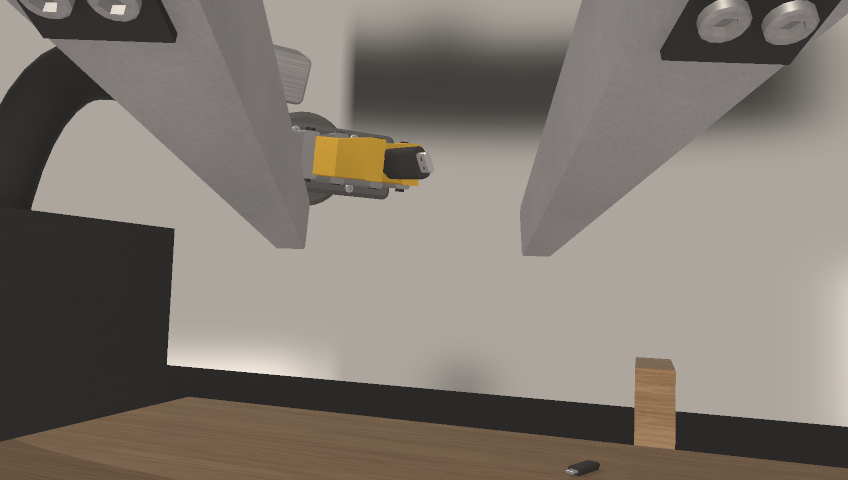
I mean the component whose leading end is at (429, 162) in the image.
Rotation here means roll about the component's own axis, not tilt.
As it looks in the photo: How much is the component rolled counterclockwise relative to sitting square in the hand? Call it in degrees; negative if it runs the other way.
26
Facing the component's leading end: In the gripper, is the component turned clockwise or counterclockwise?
Counterclockwise
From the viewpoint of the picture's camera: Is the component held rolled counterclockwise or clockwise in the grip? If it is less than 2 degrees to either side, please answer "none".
Counterclockwise
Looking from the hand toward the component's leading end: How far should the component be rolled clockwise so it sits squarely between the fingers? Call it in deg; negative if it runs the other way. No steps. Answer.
-26
